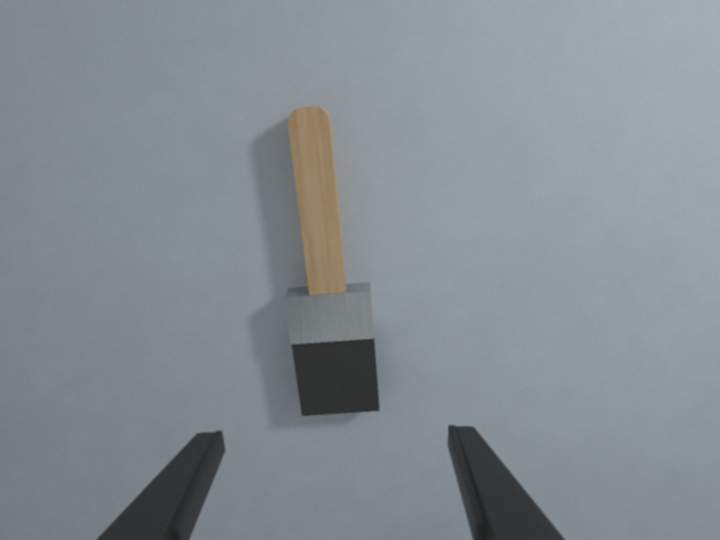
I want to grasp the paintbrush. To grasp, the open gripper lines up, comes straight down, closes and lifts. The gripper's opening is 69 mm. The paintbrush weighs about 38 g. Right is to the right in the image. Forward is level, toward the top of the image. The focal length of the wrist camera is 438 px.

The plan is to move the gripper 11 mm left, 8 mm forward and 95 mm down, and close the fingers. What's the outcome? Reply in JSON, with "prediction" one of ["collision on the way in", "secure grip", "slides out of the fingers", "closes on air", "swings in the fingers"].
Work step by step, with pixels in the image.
Open fingertips: (255, 297) and (391, 293)
Their height above the table: 7 mm
Way in: clear.
The fingers overlap it by 6 mm from their tips.
Width at the pads: 42 mm
Once gripped, the pads press on it head-on.
Weight: about 38 g
Center of mass: (329, 298), 3 mm horizontally from the middle of where it's gripped
The pads can hold that.
Answer: {"prediction": "secure grip"}

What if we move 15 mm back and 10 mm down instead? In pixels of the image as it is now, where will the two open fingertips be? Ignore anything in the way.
(237, 457) and (439, 452)

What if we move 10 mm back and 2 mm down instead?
(229, 462) and (444, 457)

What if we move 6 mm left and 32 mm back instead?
(215, 519) and (421, 515)

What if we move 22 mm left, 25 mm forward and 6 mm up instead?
(128, 379) and (376, 373)

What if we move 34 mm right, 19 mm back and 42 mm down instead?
(341, 407) and (507, 403)

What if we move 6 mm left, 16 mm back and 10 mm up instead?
(200, 507) and (431, 502)

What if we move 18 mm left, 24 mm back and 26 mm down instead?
(203, 443) and (382, 438)

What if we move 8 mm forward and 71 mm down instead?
(268, 318) and (419, 314)
